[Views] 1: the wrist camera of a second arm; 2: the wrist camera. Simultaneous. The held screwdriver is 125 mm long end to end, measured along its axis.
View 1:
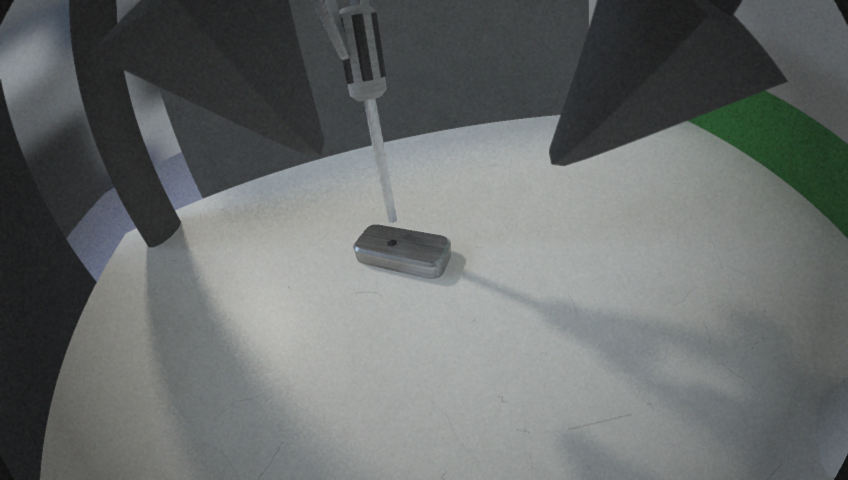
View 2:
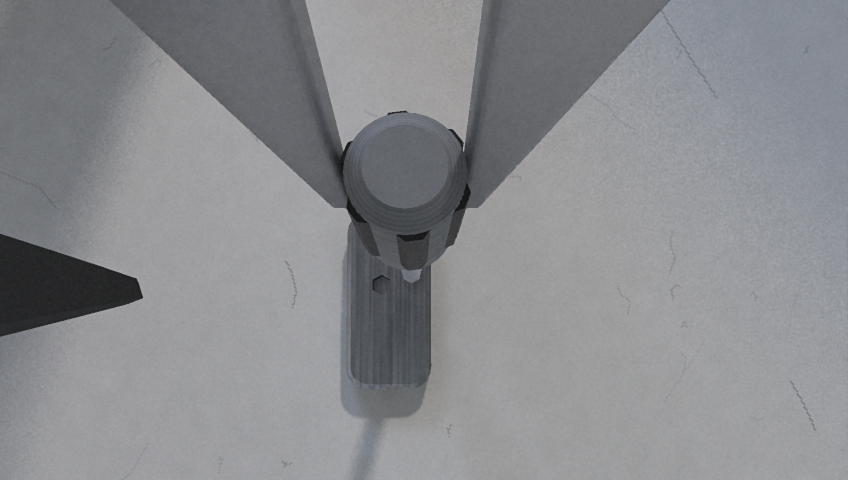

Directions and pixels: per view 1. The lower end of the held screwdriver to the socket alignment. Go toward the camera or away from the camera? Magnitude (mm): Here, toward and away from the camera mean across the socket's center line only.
Toward, 10 mm

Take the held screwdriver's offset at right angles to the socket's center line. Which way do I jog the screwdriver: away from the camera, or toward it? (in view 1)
toward

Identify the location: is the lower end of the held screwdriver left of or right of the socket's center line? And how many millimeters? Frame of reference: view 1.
Right, 3 mm

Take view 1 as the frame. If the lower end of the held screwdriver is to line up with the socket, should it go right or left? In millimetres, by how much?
Left, 3 mm

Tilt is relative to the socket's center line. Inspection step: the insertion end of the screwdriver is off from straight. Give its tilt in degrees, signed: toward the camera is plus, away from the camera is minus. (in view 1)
2°

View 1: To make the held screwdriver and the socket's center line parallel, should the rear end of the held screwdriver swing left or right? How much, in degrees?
Right, 1 degree

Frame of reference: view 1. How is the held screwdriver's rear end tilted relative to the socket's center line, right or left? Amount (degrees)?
Left, 1 degree
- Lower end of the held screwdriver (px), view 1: (393, 220)
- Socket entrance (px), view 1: (391, 243)
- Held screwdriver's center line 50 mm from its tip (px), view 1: (378, 145)
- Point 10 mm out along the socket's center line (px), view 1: (389, 230)
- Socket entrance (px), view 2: (381, 284)
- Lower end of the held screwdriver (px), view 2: (411, 274)
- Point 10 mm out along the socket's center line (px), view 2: (379, 282)
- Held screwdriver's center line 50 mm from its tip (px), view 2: (410, 249)
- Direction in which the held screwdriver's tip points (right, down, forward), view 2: [-0.01, 0.18, 0.98]
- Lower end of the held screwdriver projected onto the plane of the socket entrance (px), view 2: (412, 276)
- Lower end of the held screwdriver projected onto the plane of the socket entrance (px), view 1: (395, 232)

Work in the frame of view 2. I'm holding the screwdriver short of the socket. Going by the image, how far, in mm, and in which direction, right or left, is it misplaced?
10 mm, right
